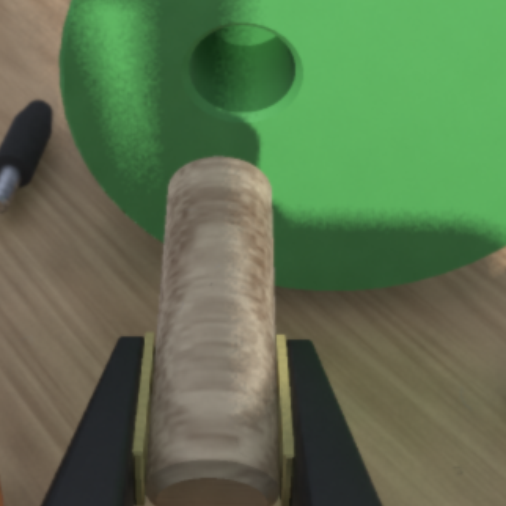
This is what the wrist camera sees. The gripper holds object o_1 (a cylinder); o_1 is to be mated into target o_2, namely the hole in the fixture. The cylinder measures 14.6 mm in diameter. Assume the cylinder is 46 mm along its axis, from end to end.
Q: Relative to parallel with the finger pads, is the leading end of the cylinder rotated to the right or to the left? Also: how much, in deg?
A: 1° right
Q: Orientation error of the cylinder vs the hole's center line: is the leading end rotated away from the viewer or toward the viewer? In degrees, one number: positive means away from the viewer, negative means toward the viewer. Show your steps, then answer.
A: If it were straight, the cylinder would be seen about 42° from end-on
It's seen about 48° from end-on
Its tail end leans 48 - 42 = 6° away from the viewer, so its leading end points toward the viewer
Answer: -6
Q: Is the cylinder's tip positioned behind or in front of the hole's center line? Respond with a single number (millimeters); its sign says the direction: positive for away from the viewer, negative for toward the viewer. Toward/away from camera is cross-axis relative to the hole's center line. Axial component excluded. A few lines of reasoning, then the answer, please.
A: Leading end at (220, 185), hole at (242, 74)
Gap along the axis ≈ 23.8 mm
Pushed straight in, it lands at (226, 87)
Its miss has a component of 13.2 px away from the viewer
Scale that way ≈ 5.07 px/mm
Offset = 13.2 / 5.07 = 2.6 mm
Answer: 2.6
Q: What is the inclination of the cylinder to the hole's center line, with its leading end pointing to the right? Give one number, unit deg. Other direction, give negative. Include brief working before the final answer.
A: Leading end at (220, 185)
30 mm back along its center line: (215, 374)
If it were straight, that would be at (209, 358)
The difference has a component of 6.3 px to the right
At about 8.52 px/mm, that's 6.3 / 8.52 = 0.7 mm
Its tail end leans asin(0.7 / 30) = 1° that way, so its leading end points to the left
Answer: -1
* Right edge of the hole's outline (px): (295, 77)
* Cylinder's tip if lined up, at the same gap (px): (238, 172)
